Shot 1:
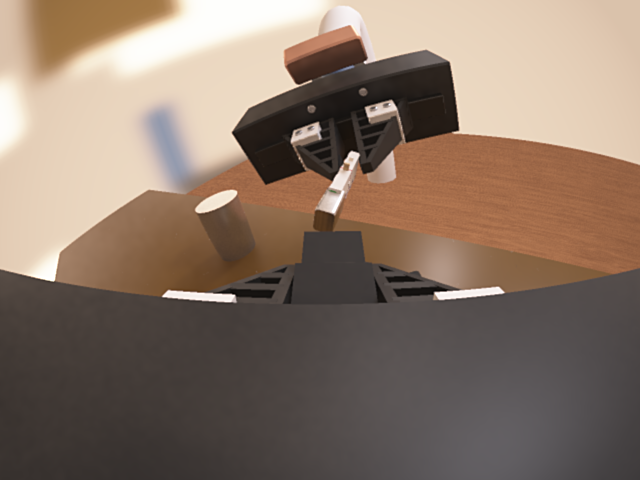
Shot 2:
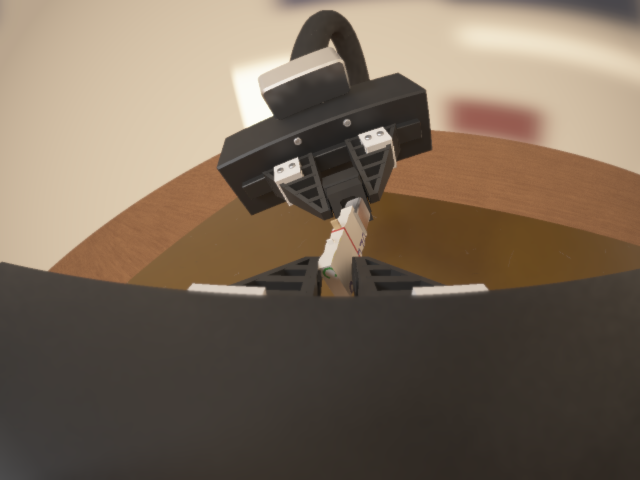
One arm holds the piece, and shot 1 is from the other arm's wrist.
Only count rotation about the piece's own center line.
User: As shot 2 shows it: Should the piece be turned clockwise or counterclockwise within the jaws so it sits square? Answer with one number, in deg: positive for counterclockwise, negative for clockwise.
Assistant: -28

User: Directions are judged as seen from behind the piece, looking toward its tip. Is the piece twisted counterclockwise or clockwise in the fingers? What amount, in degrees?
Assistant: 28 degrees counterclockwise
